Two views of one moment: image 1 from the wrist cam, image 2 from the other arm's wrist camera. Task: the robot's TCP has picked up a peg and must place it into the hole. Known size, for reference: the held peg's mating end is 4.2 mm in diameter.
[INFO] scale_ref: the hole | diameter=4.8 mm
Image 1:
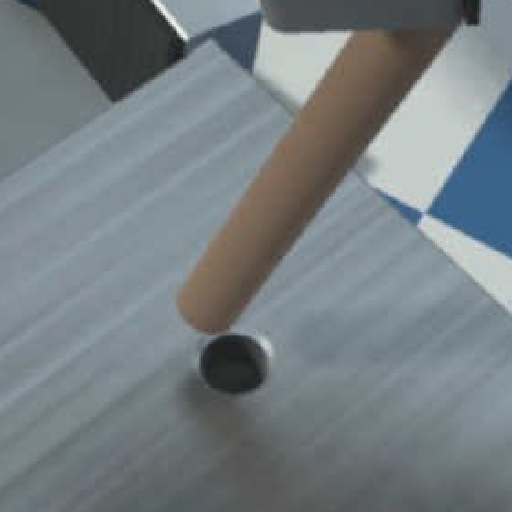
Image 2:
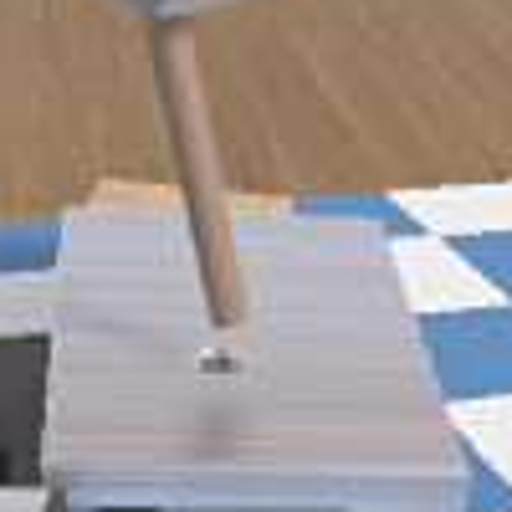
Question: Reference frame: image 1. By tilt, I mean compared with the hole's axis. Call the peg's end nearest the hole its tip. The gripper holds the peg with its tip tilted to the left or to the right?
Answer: The tip is tilted to the left.

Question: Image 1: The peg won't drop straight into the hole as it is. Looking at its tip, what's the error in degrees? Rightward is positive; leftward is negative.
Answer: -19°

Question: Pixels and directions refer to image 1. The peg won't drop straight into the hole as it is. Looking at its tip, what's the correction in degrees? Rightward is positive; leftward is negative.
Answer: +19°

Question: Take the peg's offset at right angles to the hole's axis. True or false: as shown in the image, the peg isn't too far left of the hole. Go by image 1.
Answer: False

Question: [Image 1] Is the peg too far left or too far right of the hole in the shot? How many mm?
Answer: Left, 2.0 mm

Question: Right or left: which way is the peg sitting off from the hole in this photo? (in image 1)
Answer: left

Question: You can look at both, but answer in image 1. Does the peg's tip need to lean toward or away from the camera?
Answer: It needs to lean away from the camera.

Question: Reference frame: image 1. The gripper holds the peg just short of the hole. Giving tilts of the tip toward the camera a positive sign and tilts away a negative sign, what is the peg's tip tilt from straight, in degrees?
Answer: +2°

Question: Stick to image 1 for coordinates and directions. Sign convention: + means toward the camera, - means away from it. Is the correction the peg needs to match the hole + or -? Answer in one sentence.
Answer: The correction is +.

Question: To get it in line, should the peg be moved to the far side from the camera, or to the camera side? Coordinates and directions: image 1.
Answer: To the camera side, 0.9 mm.

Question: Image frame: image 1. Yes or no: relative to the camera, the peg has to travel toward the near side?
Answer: Yes
